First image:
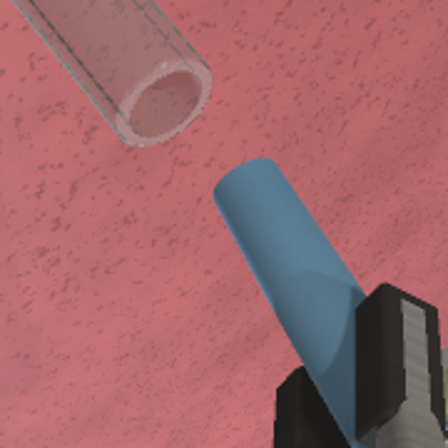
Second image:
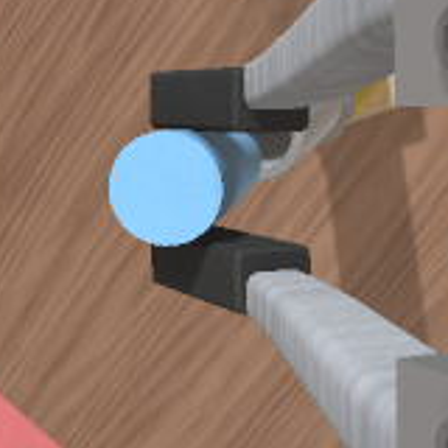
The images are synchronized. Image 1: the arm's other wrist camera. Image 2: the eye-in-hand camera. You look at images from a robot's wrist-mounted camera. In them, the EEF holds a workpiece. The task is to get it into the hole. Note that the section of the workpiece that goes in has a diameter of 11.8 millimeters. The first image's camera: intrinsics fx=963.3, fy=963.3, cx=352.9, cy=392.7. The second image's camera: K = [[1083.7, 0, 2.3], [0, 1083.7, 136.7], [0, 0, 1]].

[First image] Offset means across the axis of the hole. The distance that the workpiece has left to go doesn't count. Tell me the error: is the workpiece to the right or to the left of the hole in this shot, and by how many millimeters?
To the right, 2 millimeters
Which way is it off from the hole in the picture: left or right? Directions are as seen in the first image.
Right
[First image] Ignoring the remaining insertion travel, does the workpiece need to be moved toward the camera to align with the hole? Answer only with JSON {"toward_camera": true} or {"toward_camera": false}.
{"toward_camera": false}
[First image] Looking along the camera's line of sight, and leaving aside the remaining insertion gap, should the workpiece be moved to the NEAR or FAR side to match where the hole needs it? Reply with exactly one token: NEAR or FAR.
FAR
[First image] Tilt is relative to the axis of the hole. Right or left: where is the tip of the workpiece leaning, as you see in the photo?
right
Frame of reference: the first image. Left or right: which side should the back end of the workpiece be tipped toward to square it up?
Right
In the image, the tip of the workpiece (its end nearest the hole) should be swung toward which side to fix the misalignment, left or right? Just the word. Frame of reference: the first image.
left
